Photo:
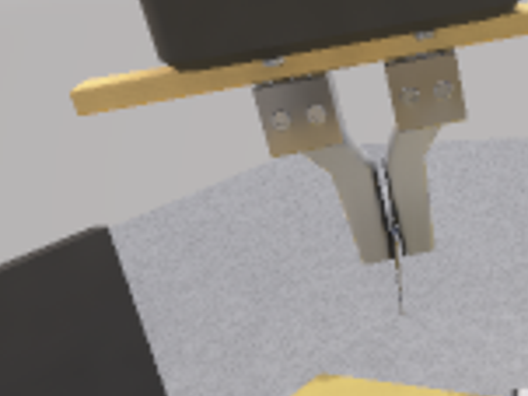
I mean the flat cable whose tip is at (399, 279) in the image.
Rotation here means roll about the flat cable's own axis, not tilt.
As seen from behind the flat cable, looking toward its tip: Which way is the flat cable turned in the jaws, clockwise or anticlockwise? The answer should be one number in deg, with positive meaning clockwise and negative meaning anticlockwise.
-8

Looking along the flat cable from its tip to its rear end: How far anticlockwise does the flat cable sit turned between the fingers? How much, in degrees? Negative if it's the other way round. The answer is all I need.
-8

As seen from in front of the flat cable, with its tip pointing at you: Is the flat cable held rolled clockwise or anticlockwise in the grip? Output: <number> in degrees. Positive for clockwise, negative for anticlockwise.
8
